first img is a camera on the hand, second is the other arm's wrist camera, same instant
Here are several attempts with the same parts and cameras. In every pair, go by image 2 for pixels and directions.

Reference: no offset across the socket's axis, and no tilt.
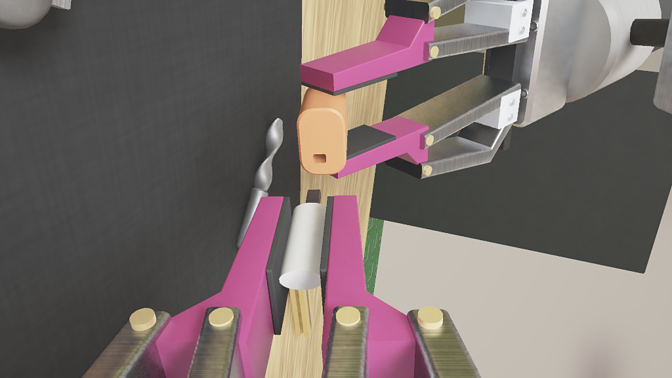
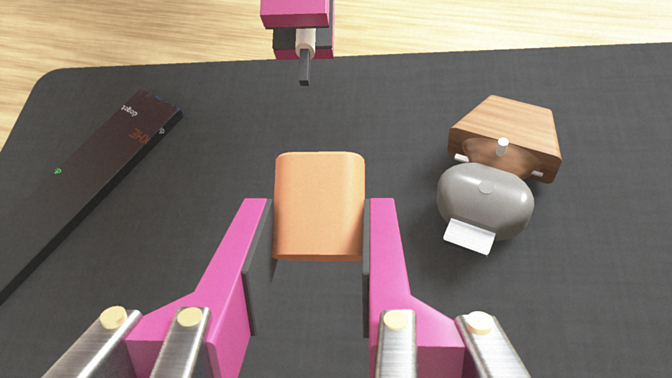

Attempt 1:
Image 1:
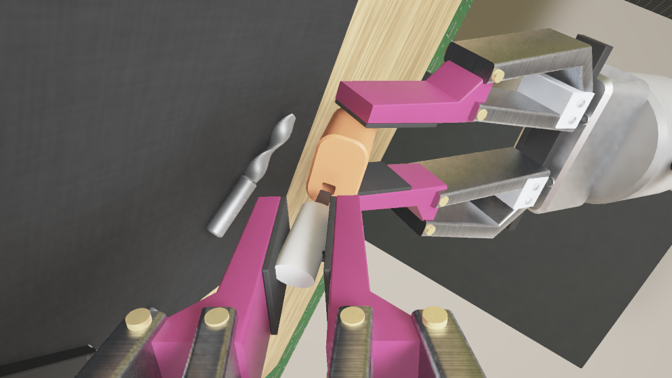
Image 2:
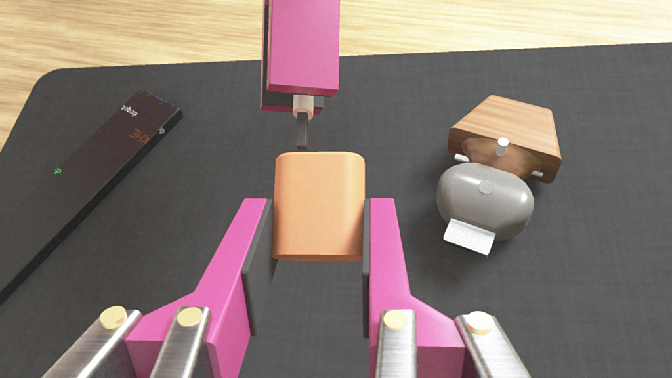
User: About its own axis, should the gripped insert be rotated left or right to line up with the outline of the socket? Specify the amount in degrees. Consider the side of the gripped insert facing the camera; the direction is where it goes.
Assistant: 0.0°
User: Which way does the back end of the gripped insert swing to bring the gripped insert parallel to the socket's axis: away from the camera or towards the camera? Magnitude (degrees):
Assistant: Towards, 0.1°
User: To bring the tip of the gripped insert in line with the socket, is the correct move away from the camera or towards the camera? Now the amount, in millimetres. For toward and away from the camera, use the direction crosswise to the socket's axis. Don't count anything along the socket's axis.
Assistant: 0.0 mm
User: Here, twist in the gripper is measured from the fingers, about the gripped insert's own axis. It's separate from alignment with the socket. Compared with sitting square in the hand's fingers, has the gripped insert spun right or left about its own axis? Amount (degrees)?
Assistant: Left, 17.8°
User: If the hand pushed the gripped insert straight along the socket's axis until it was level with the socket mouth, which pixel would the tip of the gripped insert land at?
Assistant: [301, 161]

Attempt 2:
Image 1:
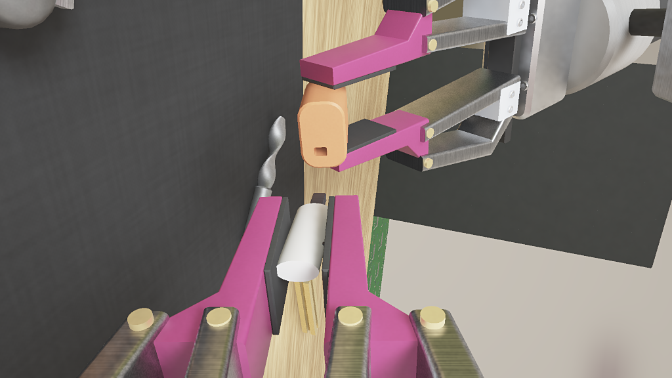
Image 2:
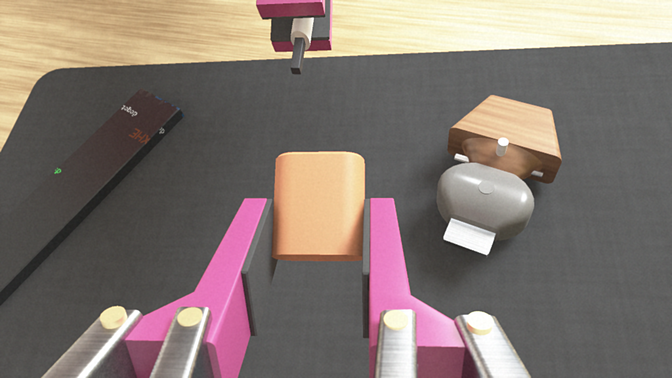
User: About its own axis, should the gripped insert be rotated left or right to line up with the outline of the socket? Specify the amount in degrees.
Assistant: Right, 1.1°
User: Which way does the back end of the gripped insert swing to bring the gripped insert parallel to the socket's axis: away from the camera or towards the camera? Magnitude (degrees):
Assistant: Towards, 2.5°
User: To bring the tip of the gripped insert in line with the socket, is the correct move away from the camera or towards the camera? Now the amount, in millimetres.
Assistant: Away, 1.0 mm
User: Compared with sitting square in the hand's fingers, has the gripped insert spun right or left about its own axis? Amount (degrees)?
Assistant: Left, 0.2°
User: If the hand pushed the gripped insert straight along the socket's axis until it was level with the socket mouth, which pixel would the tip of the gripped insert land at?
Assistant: [292, 160]
